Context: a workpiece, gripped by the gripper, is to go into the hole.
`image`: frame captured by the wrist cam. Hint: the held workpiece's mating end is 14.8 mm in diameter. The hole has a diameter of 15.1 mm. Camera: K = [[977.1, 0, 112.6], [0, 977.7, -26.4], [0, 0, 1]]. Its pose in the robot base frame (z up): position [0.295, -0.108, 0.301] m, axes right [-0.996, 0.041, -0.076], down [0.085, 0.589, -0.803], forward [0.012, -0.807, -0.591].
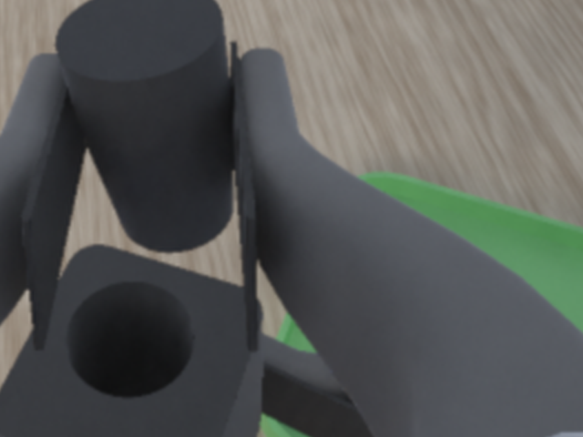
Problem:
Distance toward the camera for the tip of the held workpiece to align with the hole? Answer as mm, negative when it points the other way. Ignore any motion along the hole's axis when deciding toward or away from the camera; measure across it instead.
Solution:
0.1
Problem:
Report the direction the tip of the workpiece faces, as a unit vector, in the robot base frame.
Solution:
[-0.11, 0.10, -0.99]
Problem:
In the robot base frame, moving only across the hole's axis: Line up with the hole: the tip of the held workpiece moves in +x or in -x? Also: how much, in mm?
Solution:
+x, 6.4 mm
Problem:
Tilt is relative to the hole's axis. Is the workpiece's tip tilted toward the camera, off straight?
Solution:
Yes.
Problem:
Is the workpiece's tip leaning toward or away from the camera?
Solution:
It's leaning toward the camera.
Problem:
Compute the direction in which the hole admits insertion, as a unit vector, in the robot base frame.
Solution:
[-0.01, -0.01, -1.00]
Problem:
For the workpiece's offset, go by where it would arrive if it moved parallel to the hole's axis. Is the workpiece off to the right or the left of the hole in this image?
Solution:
The right
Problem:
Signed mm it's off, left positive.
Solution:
-6.4 mm
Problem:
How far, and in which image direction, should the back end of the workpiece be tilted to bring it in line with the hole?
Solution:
6° to the right
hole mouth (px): (129, 336)
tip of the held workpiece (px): (176, 209)
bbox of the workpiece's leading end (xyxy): [120, 169, 233, 253]
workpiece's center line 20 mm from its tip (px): (143, 53)
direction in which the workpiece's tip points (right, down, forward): [0.19, 0.85, 0.50]
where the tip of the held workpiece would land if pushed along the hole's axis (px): (184, 330)
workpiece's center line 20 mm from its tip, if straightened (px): (167, 66)
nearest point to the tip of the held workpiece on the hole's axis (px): (115, 216)
